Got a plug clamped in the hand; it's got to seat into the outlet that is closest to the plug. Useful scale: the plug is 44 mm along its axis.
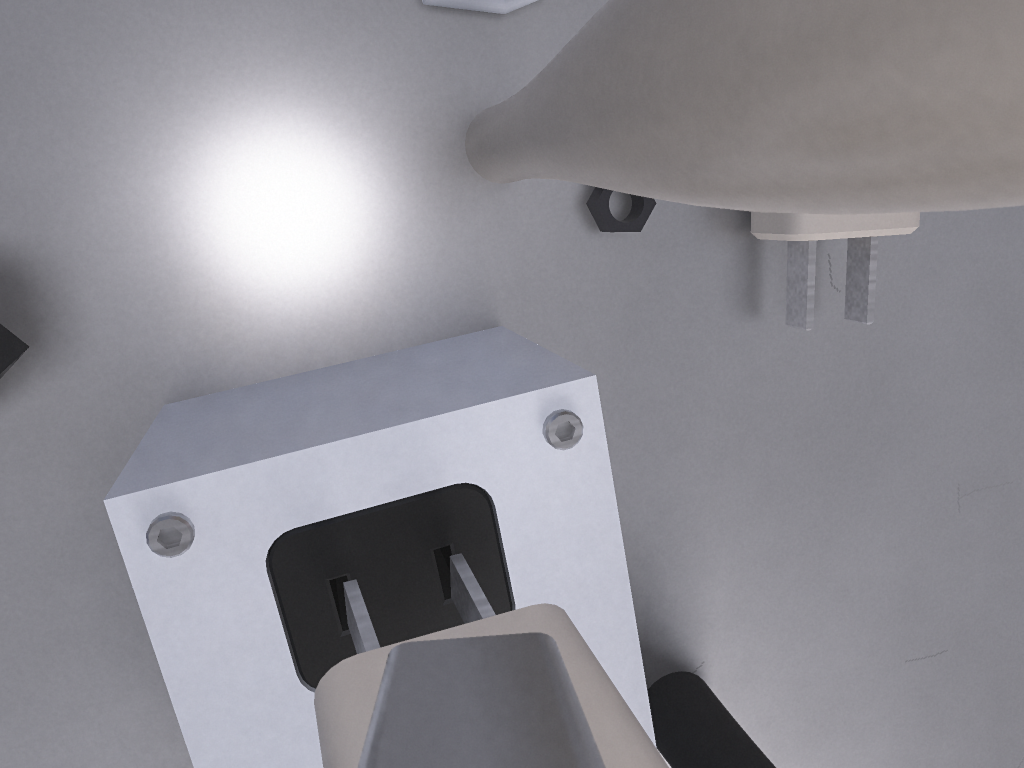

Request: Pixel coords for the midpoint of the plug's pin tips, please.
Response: x=404, y=586
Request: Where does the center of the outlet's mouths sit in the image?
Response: x=397, y=589
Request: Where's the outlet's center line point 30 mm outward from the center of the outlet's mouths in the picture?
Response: x=442, y=744
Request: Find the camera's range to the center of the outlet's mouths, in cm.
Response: 10.1 cm
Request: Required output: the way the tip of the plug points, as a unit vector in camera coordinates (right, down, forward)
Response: [-0.38, -0.42, 0.83]
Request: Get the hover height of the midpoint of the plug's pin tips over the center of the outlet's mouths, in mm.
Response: 2
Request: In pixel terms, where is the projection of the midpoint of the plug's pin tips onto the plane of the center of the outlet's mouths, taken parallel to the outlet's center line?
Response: x=402, y=580
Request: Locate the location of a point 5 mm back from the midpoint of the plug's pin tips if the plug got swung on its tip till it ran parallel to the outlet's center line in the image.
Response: x=410, y=606
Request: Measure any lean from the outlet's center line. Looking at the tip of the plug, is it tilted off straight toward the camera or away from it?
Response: Toward
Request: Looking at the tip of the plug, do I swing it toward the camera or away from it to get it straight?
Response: Away
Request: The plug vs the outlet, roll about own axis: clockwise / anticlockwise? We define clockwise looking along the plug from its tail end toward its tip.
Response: clockwise
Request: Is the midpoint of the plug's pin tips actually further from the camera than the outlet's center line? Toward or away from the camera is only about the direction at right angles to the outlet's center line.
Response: no
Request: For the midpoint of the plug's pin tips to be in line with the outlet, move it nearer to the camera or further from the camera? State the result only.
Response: further
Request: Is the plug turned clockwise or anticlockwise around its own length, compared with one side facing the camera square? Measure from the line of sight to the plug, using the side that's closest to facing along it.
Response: clockwise
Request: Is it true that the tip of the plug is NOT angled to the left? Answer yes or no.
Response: no
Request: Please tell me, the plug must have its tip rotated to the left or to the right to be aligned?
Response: To the right.
